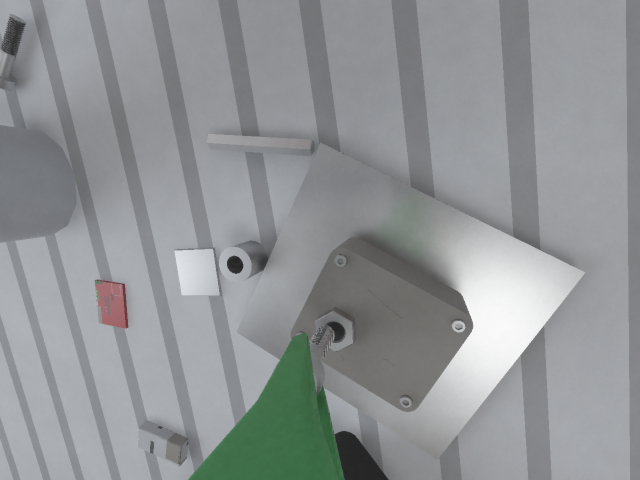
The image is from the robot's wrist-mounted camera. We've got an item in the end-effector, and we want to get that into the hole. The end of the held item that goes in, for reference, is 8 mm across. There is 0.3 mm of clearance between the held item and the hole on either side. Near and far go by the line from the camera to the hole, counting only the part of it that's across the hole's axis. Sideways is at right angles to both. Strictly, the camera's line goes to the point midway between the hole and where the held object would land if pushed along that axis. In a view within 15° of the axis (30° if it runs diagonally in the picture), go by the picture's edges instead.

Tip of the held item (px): [326, 334]
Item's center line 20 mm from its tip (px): [314, 352]
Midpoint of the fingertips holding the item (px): [308, 363]
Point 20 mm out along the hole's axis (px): [321, 354]
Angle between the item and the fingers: 16 degrees
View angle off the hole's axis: 28 degrees
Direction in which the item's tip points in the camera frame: [0.25, -0.10, 0.96]
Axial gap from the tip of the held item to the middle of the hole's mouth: 2.0 mm
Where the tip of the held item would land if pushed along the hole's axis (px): [327, 332]

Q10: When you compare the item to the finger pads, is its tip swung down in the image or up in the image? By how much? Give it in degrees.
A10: 0 degrees

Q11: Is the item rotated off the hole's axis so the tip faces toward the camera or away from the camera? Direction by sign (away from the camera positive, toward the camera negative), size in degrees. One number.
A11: +6

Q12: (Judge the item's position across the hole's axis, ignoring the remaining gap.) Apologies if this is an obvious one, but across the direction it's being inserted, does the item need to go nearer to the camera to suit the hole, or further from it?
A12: nearer

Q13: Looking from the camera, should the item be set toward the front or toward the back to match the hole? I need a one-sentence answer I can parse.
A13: It should be set toward the front.
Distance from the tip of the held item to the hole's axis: 3.1 mm
